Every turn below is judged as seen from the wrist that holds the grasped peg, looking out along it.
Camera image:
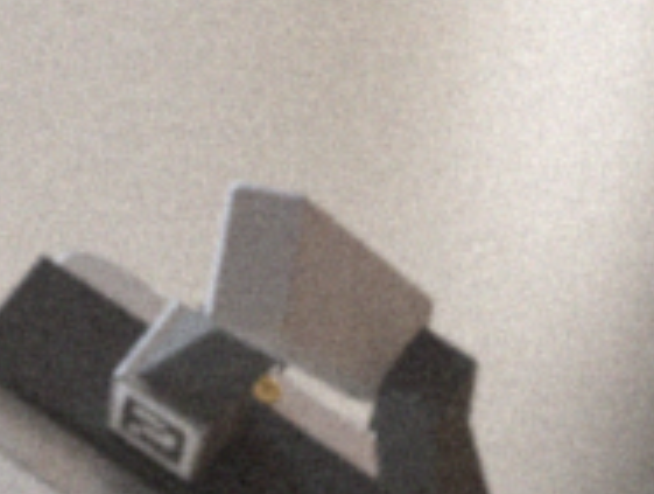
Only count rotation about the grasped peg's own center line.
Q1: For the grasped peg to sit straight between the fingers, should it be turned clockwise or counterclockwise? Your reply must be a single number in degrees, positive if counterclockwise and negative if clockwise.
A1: 23
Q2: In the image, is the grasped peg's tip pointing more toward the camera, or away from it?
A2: Toward
